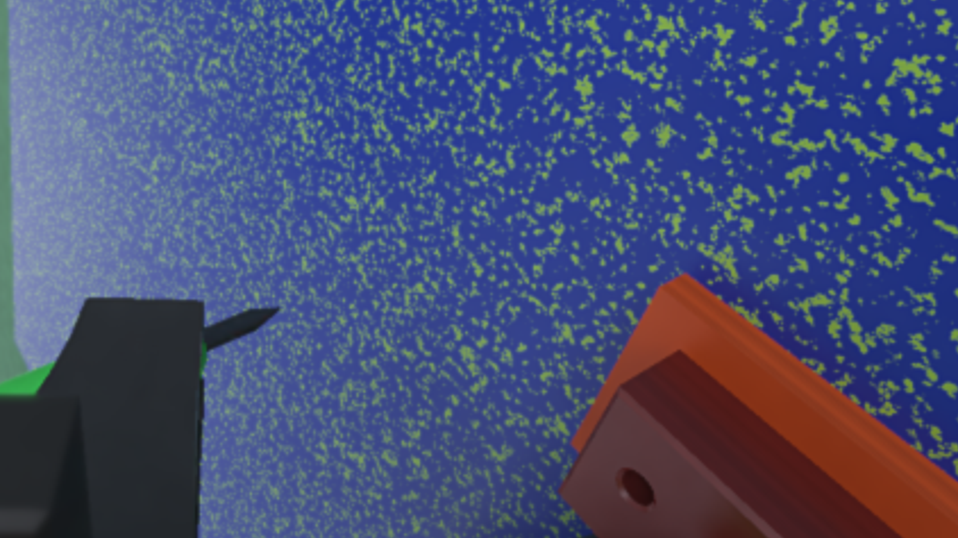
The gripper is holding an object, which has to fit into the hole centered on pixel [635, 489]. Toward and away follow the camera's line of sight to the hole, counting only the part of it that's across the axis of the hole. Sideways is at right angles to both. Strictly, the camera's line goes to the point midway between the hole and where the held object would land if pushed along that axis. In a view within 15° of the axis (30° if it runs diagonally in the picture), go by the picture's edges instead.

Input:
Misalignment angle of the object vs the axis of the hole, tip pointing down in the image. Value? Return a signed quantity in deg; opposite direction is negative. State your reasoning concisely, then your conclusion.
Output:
Tip at (279, 308)
10 mm back along its center line: (221, 332)
If it were straight, that would be at (222, 330)
The difference has a component of 1.3 px down in the image
At about 7.06 px/mm, that's 1.3 / 7.06 = 0.2 mm
Its rear end leans asin(0.2 / 10) = 1° that way, so its tip points up in the image
Final answer: -1

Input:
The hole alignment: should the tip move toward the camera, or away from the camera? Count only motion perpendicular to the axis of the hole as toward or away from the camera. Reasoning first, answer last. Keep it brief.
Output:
Tip at (279, 308), hole at (635, 489)
Gap along the axis ≈ 41.0 mm
Pushed straight in, it lands at (470, 235)
Its miss has a component of 11.3 px away from the camera
Scale that way ≈ 4.21 px/mm
Offset = 11.3 / 4.21 = 2.7 mm
Final answer: toward

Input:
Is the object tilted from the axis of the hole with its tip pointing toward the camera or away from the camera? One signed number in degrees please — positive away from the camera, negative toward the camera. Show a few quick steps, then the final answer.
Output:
If it were straight, the object would be seen about 61° from end-on
It's seen about 65° from end-on
Its rear end leans 65 - 61 = 4° away from the camera, so its tip points toward the camera
Final answer: -4

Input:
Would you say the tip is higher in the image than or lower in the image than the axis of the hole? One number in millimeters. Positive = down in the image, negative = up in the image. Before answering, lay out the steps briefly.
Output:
Tip at (279, 308), hole at (635, 489)
Gap along the axis ≈ 41.0 mm
Pushed straight in, it lands at (470, 235)
Its miss has a component of 300.2 px up in the image
Scale that way ≈ 6.73 px/mm
Offset = 300.2 / 6.73 = 44.6 mm
Final answer: -44.6
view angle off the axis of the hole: 47 degrees
